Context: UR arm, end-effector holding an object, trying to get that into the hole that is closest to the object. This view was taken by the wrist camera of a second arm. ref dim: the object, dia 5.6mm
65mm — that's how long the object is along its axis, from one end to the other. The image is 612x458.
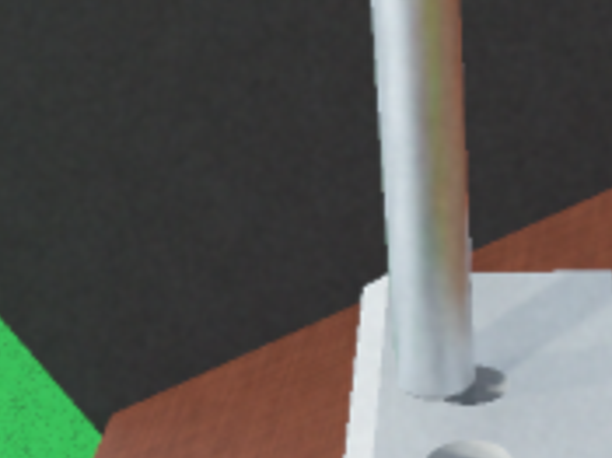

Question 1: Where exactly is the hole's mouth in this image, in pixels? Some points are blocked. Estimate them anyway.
(469, 384)

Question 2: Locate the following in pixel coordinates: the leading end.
(436, 385)

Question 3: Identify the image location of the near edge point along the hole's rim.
(470, 405)

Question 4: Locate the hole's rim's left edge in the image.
(429, 386)

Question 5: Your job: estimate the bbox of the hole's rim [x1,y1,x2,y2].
[429, 365, 510, 405]

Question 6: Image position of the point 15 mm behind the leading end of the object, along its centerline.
(425, 185)

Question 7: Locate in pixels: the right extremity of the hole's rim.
(510, 383)

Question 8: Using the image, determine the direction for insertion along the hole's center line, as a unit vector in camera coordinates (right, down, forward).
[0.01, 0.80, 0.59]

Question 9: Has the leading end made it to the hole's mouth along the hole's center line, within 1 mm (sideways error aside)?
yes

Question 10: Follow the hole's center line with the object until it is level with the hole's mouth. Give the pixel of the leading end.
(436, 388)

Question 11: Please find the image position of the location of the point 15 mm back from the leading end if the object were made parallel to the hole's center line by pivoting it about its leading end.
(428, 187)

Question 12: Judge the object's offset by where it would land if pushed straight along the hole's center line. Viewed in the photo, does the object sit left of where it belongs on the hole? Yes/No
Yes

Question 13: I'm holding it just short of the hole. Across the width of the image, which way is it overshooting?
To the left.

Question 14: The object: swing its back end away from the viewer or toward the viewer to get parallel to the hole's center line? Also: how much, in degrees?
1° toward

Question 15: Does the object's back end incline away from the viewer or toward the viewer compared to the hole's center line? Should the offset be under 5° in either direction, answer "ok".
ok

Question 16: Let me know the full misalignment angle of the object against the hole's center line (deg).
2
